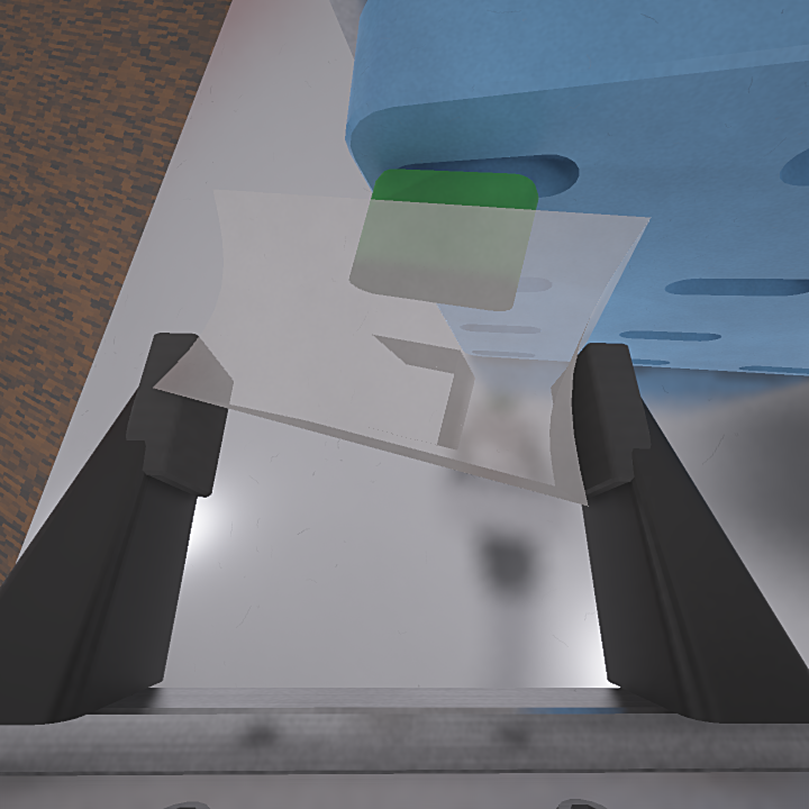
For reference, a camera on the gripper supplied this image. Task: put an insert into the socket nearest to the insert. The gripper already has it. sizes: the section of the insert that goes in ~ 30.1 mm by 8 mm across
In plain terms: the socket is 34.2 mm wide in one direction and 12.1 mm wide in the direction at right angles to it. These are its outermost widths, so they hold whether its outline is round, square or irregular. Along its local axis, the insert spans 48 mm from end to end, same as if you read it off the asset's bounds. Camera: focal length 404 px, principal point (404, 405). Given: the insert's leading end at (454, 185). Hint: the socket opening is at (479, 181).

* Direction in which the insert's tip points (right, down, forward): [0.25, -0.97, 0.07]
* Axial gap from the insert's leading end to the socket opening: 2.6 mm
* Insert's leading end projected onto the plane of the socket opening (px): (455, 171)
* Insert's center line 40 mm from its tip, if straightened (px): (430, 406)

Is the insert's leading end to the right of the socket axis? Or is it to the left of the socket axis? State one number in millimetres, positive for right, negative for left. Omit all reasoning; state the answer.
-4.4

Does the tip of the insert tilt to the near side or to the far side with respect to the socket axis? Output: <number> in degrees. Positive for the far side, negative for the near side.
2

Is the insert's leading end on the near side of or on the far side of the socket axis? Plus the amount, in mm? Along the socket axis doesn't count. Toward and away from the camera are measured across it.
Near side, 2.4 mm

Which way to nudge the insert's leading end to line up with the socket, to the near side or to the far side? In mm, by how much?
Far side, 2.4 mm

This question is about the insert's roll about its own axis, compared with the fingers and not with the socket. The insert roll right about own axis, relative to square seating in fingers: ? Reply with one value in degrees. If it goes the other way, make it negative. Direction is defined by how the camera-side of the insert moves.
-18

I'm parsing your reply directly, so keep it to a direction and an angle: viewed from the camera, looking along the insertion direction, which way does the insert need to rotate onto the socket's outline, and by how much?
clockwise 2°

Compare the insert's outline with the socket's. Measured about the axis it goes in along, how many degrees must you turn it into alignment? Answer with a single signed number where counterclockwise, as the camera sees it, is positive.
-2 degrees

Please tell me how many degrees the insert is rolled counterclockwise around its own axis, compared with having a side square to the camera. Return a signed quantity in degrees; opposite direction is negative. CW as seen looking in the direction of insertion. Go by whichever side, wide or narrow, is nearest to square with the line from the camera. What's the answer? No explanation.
19

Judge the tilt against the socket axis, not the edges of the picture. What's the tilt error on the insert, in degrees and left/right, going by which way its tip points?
8° right

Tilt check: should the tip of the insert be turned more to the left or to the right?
left
